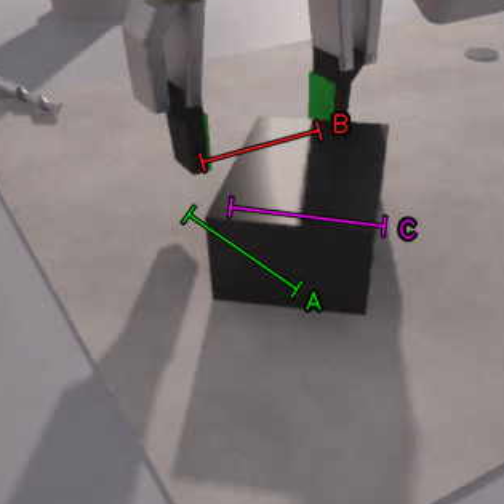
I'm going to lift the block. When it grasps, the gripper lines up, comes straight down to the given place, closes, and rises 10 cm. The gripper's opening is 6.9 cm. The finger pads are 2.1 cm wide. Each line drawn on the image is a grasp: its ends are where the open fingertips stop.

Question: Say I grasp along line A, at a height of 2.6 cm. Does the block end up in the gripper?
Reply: No
